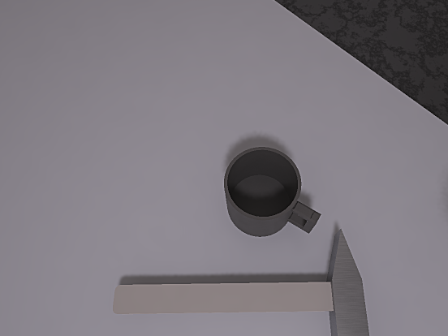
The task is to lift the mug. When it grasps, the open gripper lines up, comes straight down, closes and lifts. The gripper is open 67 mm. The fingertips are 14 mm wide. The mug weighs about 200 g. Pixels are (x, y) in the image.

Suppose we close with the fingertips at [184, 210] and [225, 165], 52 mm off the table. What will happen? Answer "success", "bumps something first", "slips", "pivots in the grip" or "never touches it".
never touches it
